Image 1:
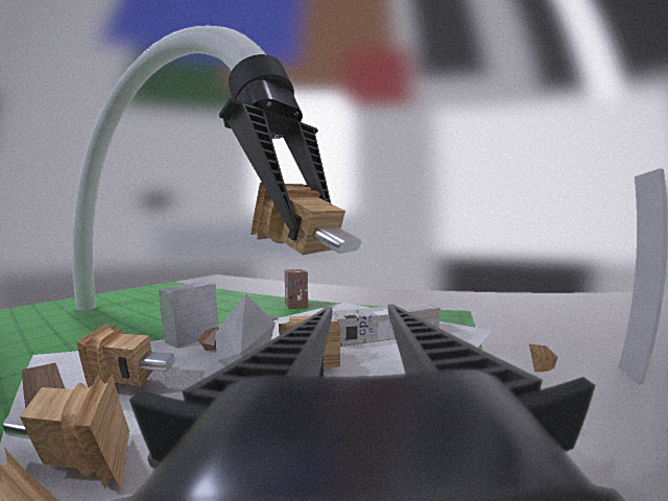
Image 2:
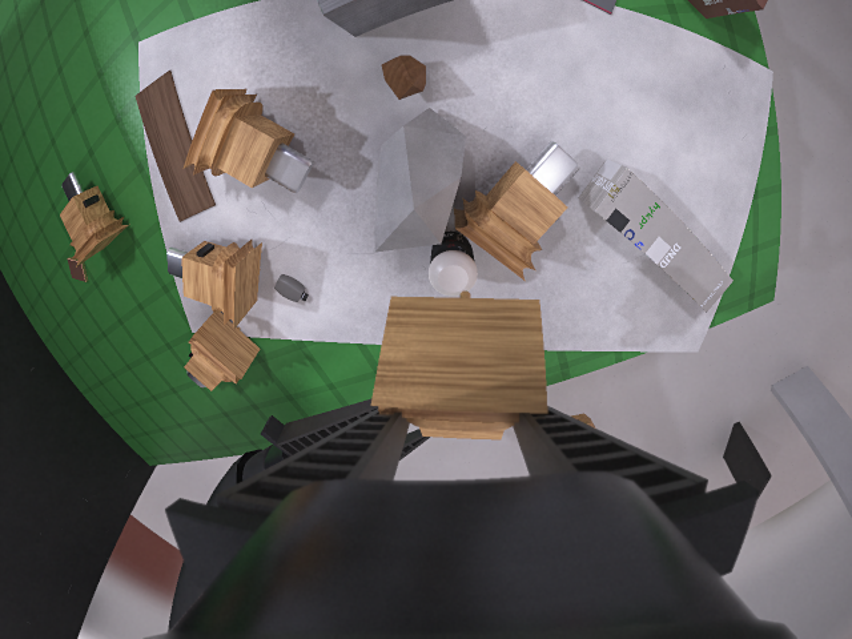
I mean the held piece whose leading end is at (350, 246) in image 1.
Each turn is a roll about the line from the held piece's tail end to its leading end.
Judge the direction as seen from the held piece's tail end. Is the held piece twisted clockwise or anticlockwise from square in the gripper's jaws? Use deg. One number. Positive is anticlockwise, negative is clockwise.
-5
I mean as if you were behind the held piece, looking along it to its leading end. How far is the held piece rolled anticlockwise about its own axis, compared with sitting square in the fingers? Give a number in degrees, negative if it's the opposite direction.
-5
